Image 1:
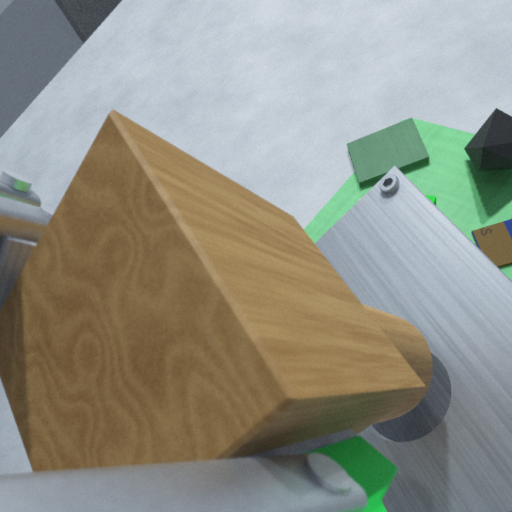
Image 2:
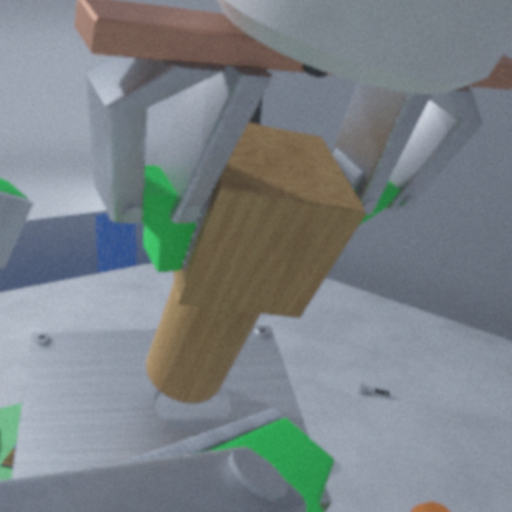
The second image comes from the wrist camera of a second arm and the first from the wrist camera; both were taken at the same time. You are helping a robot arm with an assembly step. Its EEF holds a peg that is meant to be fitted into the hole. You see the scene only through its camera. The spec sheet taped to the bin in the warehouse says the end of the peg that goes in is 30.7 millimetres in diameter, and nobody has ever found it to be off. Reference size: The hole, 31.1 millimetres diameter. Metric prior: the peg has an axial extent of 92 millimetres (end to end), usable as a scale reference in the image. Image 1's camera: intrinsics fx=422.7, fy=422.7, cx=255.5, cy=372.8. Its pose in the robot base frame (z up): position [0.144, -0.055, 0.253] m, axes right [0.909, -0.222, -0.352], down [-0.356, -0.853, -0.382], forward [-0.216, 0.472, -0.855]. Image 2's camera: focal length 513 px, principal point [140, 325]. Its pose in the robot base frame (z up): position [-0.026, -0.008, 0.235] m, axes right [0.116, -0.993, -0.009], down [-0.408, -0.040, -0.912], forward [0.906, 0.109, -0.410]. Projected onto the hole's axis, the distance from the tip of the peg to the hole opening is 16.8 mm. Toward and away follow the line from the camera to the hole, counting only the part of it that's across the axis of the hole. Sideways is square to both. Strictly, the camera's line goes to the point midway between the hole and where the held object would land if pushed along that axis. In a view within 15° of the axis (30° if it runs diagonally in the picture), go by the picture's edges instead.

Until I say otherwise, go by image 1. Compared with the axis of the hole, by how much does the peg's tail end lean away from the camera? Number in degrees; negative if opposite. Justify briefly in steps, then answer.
Tip at [376, 367]
50 mm back along its center line: [285, 364]
If it were straight, that would be at [274, 315]
The difference has a component of 27.2 px nearer to the camera
At about 4.0 px/mm, that's 27.2 / 4.0 = 6.8 mm
Its tail end leans asin(6.8 / 50) = 8° that way, so its tip points further from the camera
=> -8
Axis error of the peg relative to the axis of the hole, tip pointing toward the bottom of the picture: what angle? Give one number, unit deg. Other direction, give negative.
-9
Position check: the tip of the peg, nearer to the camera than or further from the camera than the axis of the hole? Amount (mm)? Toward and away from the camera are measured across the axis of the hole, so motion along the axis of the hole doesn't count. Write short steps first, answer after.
Image 1: tip at [376, 367], hole at [398, 392]
Image 2: tip at [184, 370], hole at [192, 401]
Let g be the gap along the axis, d the offset away from image 1's camera, and s the offset downward in image 1
s ≈ -3.9 mm
In image 1 it looks 8.5 mm out along the axis: 0.38 g + 0.93 d + 0.03 s = 8.5
In image 2 it looks 11.4 mm out along the axis: 0.62 g - 0.52 d - 0.58 s = 11.4
Solving: g = 16.8 mm, d = 2.4 mm
=> further, 2.4 mm
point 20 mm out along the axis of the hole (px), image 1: [372, 381]
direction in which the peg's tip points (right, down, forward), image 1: [0.58, 0.00, 0.81]
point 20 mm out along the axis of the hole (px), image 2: [196, 369]
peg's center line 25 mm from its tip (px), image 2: [203, 328]
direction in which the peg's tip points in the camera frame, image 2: [-0.21, 0.67, 0.72]
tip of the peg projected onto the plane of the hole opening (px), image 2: [181, 397]
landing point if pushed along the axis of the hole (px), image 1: [397, 378]
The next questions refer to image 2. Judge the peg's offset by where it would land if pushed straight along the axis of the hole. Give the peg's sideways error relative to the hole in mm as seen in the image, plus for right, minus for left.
-4.5 mm
